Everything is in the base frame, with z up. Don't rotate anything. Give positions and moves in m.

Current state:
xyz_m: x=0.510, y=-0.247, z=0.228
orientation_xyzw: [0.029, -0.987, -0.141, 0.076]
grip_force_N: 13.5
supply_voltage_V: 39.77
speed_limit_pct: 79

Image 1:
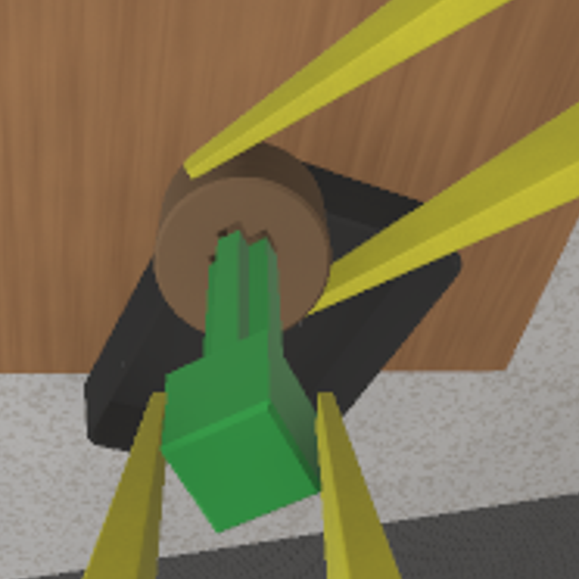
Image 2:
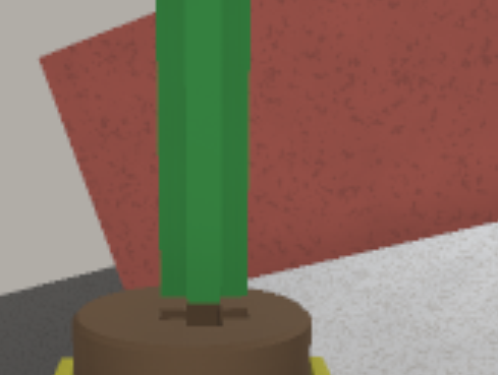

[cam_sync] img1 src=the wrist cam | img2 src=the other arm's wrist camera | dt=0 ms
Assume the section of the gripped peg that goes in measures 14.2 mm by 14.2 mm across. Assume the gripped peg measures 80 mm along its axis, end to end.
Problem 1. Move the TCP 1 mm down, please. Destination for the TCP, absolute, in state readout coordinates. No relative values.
x=0.510, y=-0.247, z=0.227
